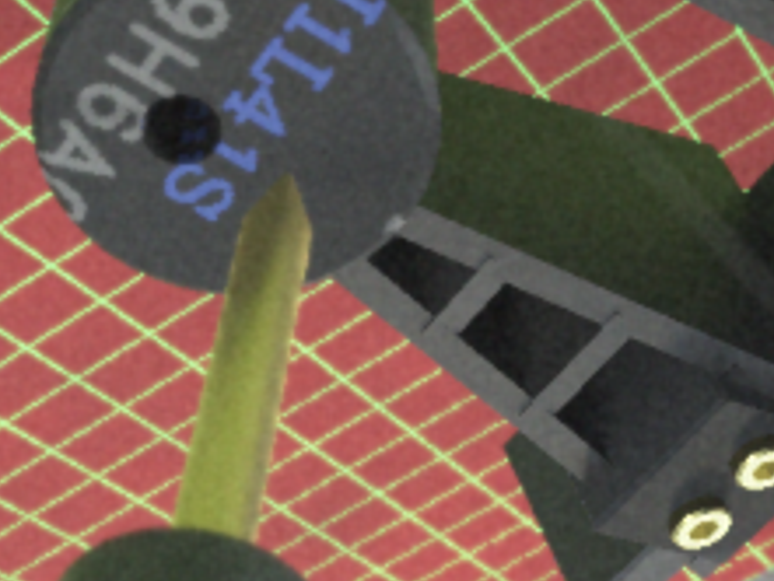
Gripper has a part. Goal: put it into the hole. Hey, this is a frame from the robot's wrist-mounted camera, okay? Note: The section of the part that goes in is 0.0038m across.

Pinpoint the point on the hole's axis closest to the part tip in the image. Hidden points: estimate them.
[175, 174]

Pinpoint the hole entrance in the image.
[181, 130]

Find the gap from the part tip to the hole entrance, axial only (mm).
4.9 mm

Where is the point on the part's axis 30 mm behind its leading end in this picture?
[214, 527]

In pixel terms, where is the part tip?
[287, 176]

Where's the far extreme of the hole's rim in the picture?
[178, 164]

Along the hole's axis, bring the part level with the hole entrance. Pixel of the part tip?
[290, 132]

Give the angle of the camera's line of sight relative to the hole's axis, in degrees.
31°

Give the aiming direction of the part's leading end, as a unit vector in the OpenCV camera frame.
[0.15, -0.53, 0.83]

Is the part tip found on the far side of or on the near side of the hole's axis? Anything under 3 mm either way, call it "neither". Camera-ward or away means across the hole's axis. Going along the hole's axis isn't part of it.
neither

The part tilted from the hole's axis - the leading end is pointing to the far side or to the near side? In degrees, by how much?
0°

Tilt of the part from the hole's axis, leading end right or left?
Right

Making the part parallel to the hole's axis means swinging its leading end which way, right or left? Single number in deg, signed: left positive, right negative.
+4
